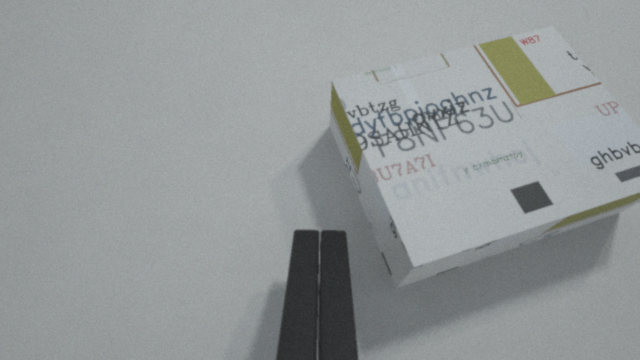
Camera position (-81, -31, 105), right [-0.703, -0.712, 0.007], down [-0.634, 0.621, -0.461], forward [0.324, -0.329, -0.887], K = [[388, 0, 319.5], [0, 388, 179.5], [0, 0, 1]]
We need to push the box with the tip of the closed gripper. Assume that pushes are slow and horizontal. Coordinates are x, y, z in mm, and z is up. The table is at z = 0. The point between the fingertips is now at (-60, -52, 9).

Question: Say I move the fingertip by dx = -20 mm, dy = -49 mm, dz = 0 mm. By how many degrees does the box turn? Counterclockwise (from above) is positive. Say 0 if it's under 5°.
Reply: 20

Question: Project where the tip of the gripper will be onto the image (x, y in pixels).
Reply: (493, 179)

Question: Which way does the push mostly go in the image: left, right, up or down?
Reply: right

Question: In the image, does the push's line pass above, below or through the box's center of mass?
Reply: Below it

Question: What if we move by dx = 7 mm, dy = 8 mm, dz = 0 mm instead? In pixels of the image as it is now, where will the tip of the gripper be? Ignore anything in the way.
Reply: (278, 249)
